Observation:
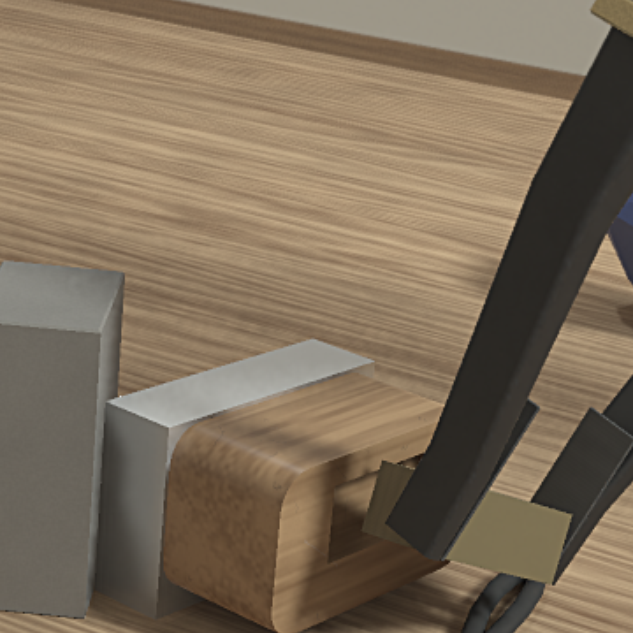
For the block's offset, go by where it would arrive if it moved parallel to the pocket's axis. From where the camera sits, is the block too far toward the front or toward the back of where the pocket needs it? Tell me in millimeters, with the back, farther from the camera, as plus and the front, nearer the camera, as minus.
+5.4 mm
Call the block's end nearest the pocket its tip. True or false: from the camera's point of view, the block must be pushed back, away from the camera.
False
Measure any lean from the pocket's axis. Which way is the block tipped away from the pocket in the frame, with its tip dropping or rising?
dropping
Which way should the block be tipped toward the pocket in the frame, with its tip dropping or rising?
rising
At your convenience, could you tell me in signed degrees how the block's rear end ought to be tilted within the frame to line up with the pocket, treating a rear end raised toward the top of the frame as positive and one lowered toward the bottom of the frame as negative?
-3.3°
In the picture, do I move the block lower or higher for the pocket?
Move it lower in the picture.
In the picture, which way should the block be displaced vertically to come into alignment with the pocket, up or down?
Down
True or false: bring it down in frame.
True
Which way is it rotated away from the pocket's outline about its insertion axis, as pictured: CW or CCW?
CW
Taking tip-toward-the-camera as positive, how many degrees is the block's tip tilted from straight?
-8.9 degrees
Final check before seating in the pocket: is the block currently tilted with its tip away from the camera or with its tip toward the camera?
It is tilted with its tip 8.9° away from the camera.
